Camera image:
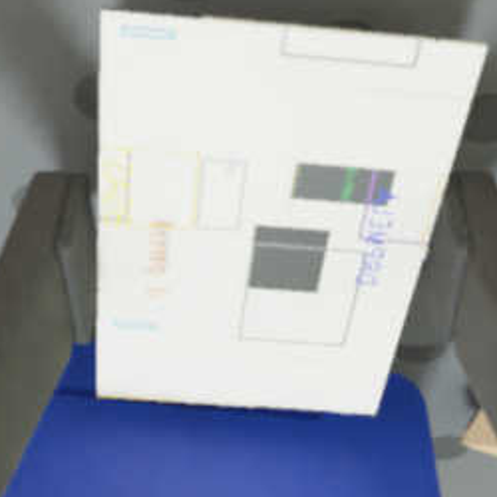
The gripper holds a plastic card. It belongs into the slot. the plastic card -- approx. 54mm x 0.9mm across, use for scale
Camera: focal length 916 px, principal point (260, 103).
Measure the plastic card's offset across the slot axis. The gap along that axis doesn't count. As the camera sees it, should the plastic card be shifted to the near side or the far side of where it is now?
the far side
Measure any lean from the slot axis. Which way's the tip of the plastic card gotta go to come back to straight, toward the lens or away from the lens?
Away
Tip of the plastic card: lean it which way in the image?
Left
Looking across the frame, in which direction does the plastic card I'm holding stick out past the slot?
To the right.
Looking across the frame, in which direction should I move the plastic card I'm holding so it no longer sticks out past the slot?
To the left.
